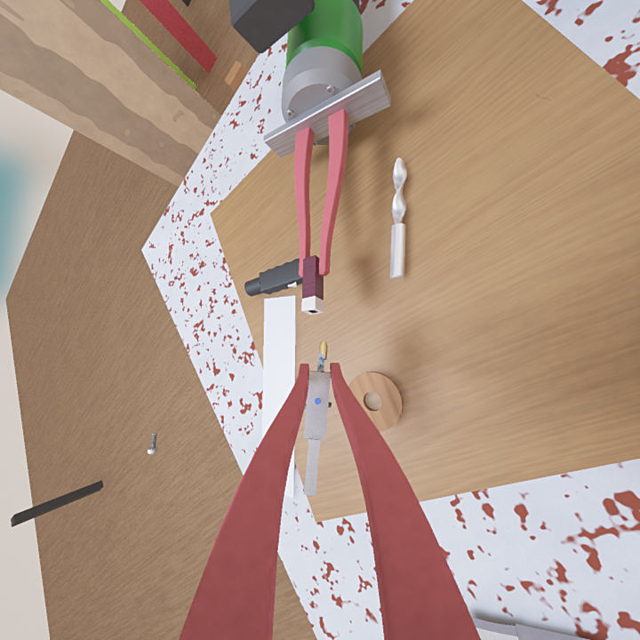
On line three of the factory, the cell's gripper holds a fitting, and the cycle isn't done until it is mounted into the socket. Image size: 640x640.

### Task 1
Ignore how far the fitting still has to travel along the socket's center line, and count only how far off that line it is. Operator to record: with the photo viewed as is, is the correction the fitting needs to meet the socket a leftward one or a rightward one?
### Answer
Leftward

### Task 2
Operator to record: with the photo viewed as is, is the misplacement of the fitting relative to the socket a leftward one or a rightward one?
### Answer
Rightward

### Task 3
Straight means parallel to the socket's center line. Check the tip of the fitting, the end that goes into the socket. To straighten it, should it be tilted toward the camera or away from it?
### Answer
Away from it

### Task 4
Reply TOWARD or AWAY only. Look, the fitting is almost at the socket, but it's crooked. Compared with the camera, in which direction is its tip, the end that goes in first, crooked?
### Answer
TOWARD

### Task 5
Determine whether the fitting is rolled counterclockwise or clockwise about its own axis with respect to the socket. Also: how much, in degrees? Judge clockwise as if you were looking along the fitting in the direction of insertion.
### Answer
Can't tell exactly from this view: somewhere between 47.0° clockwise and 3.0° clockwise. I'd look again from closer, or from another side.

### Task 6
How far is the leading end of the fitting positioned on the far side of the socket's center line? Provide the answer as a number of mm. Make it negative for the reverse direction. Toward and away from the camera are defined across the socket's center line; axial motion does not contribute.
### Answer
-19.6

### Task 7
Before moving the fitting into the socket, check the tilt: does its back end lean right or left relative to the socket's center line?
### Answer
left

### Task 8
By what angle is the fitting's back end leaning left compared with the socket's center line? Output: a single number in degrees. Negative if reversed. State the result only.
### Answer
+4.6
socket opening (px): [312, 311]
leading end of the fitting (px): [322, 341]
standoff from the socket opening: 23.6 mm
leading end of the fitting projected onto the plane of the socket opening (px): [323, 301]
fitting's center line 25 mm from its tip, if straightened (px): [322, 386]
